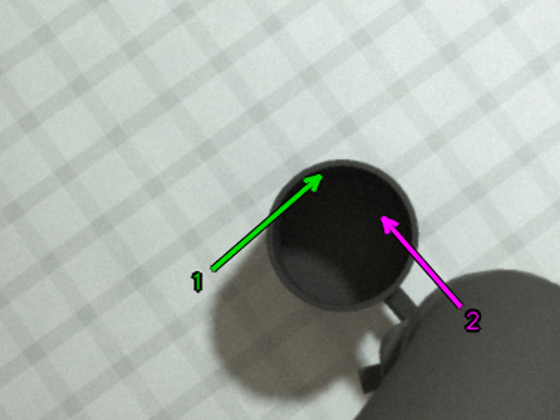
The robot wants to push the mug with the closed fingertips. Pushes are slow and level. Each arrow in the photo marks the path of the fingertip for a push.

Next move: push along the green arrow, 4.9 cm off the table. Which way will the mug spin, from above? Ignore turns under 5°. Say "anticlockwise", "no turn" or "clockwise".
clockwise
